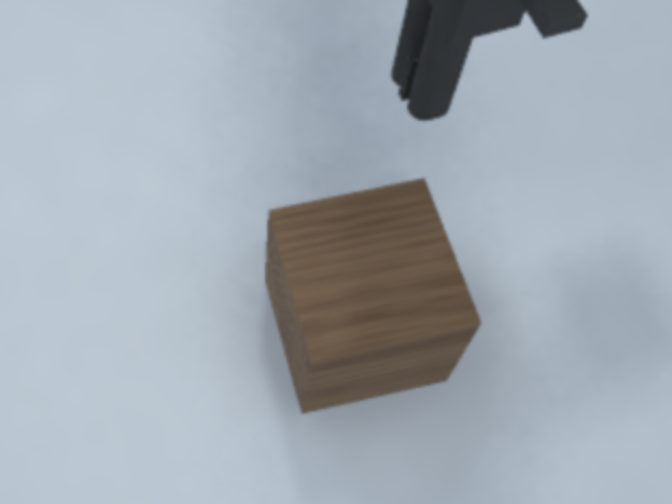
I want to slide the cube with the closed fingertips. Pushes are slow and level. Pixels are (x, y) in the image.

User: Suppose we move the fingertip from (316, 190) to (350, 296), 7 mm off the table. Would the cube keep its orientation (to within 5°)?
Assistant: Yes
